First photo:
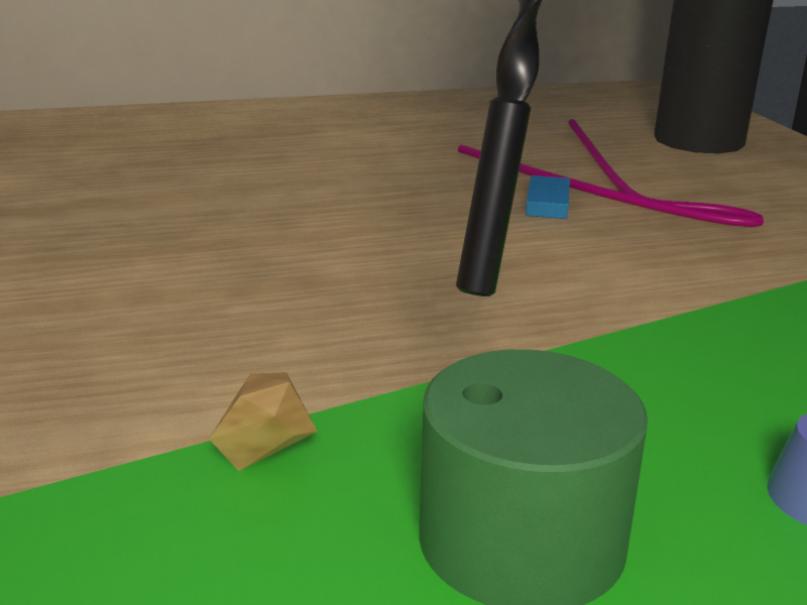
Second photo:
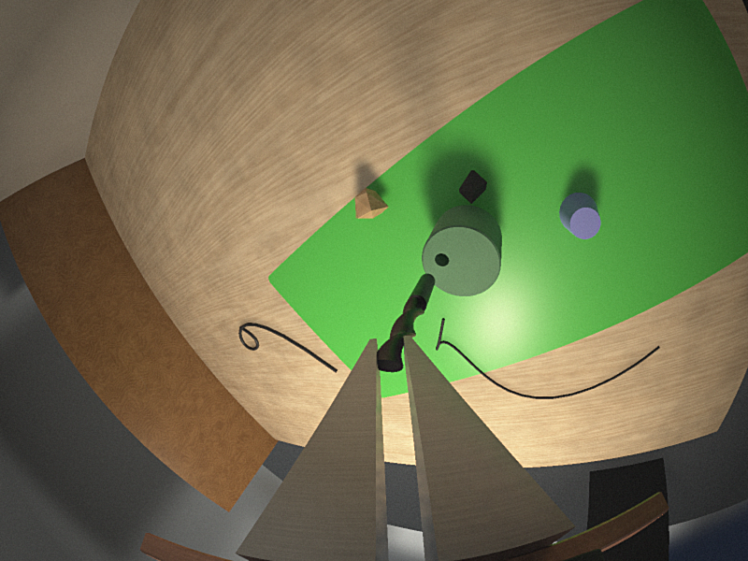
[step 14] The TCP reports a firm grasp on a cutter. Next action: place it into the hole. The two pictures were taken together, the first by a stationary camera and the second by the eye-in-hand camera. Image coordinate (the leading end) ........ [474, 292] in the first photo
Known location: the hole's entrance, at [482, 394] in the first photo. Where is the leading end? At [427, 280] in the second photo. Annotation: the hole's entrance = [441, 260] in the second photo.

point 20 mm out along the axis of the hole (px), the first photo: [486, 331]
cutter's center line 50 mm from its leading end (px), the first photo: [510, 104]
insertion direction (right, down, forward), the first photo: [-0.02, 0.90, 0.44]
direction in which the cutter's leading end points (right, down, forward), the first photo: [-0.17, 0.97, 0.15]
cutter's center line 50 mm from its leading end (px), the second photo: [416, 304]
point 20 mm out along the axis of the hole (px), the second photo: [436, 273]
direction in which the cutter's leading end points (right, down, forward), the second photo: [0.28, -0.25, 0.93]
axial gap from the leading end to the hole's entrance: 0.031 m
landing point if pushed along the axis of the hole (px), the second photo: [437, 259]
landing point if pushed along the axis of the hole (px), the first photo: [469, 392]
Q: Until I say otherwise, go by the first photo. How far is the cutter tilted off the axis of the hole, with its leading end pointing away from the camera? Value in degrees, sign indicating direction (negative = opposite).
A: -18
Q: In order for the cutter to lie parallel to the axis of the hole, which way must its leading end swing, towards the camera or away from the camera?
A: away
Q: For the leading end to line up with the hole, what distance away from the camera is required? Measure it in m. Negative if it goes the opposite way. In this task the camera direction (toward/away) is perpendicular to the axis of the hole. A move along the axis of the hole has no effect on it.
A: 0.000
